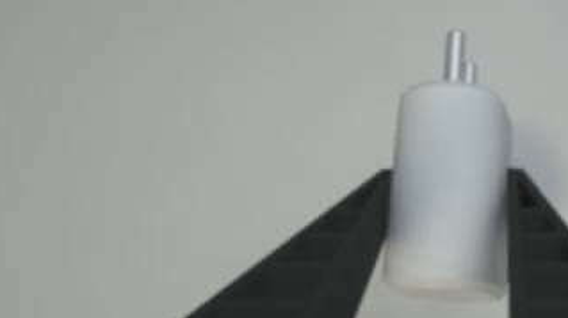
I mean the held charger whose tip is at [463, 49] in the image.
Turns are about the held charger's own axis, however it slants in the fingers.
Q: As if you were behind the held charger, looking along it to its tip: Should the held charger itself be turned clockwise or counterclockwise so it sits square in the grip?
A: clockwise
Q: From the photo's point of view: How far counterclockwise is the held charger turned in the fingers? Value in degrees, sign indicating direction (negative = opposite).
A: 6.1
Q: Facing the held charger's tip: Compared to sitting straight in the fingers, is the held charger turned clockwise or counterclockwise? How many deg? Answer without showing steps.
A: 6.1 deg clockwise
